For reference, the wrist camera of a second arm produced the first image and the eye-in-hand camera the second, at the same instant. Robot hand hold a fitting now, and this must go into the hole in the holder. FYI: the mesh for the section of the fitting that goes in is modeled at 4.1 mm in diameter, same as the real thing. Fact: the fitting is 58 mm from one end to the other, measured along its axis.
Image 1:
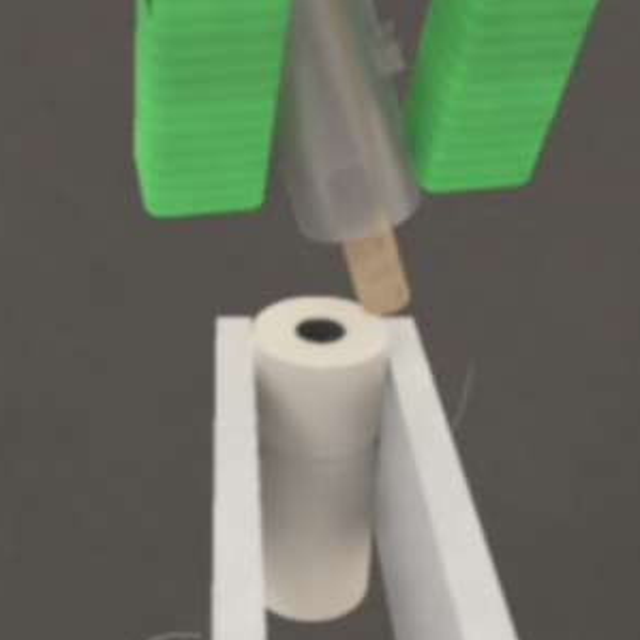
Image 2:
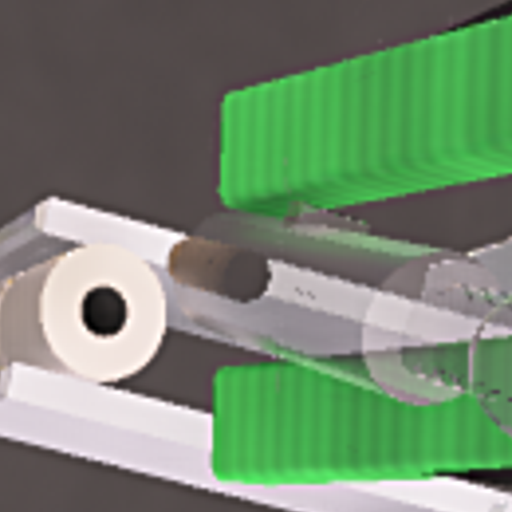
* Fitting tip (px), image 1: (385, 302)
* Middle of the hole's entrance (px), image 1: (320, 330)
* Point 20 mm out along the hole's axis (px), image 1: (331, 116)
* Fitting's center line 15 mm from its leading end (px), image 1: (339, 139)
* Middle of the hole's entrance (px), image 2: (103, 311)
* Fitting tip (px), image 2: (188, 260)
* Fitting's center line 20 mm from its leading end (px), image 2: (294, 290)
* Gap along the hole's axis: 5.3 mm
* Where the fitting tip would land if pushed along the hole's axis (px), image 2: (158, 271)
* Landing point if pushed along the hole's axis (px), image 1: (380, 356)
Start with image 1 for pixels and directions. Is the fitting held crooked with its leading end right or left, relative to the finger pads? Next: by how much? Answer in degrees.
17° right
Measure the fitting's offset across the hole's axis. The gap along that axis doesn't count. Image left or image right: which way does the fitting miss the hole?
Image right
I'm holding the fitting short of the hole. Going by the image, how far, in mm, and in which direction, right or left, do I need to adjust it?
5.4 mm, left
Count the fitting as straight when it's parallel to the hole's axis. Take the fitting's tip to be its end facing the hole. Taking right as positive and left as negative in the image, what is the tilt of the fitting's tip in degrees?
18°
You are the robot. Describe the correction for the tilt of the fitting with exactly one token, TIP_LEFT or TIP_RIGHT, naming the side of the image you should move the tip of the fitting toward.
TIP_LEFT
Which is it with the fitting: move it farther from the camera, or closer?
Move it farther from the camera, 3.6 mm.
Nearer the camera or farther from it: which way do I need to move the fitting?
Farther from it.
